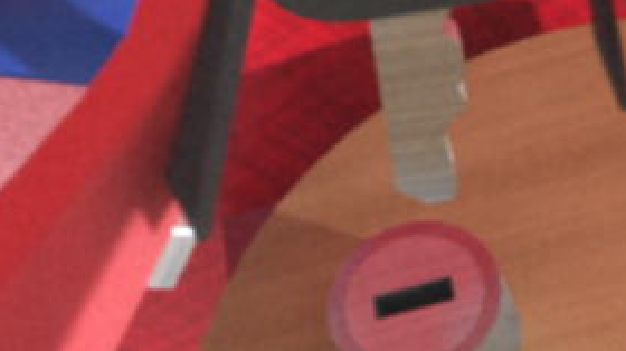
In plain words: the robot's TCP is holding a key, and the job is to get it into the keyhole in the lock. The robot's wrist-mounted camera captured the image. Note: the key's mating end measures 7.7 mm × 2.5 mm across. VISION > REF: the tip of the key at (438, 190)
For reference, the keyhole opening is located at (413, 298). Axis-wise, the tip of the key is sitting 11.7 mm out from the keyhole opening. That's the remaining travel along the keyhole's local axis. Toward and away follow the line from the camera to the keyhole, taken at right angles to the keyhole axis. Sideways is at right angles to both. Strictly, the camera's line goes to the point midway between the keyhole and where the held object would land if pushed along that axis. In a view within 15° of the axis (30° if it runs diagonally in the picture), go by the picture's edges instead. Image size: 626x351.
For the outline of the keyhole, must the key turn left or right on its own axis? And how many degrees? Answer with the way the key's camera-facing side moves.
right, 1.3°
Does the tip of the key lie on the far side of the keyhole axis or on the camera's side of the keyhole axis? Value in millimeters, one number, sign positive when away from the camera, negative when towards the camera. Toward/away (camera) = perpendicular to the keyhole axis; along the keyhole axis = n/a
2
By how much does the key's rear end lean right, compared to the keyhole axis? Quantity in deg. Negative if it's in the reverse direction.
9.2
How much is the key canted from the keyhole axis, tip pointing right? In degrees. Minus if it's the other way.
-9.2
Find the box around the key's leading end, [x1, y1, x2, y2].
[424, 177, 453, 204]
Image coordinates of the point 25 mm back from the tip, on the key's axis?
(417, 18)
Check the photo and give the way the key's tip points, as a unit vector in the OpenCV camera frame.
[0.10, 0.63, 0.77]
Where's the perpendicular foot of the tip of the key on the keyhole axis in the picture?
(381, 235)
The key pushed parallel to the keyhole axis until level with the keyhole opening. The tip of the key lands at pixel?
(467, 255)
